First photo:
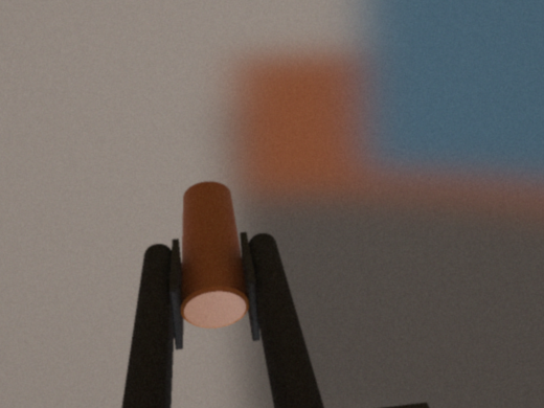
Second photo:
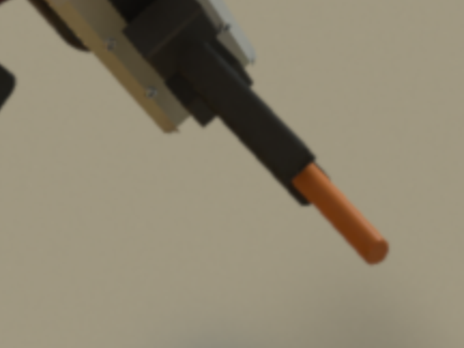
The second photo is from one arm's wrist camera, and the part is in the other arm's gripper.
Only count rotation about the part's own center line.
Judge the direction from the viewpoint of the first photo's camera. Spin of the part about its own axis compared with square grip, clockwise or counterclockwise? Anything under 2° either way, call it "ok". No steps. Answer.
ok

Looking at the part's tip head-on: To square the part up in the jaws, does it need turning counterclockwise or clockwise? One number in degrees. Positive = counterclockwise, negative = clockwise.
0

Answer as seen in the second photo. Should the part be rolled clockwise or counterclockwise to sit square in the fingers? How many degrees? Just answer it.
0°
